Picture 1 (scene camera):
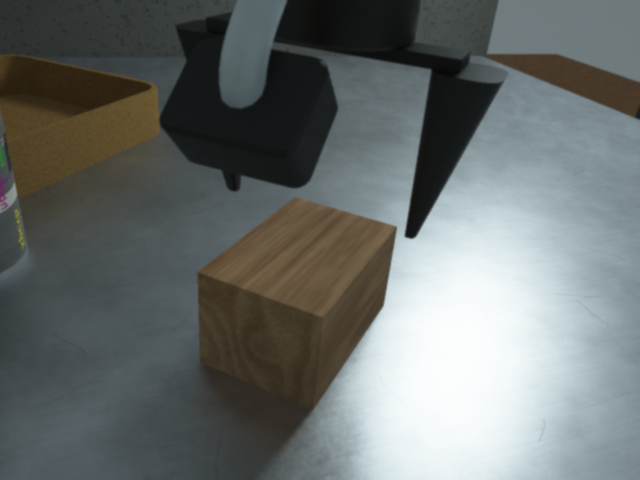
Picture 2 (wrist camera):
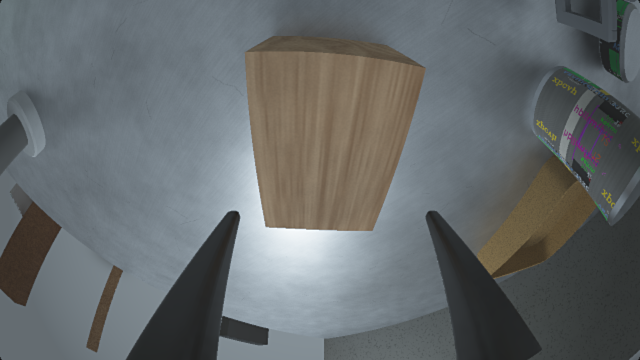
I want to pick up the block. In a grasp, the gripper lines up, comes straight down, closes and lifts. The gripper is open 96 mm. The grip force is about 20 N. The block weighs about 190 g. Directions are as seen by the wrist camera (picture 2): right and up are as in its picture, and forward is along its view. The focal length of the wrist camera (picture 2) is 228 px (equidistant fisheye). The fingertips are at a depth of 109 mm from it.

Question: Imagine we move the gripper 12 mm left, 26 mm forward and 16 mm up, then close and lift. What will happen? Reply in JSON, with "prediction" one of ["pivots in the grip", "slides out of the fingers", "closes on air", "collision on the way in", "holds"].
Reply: {"prediction": "holds"}
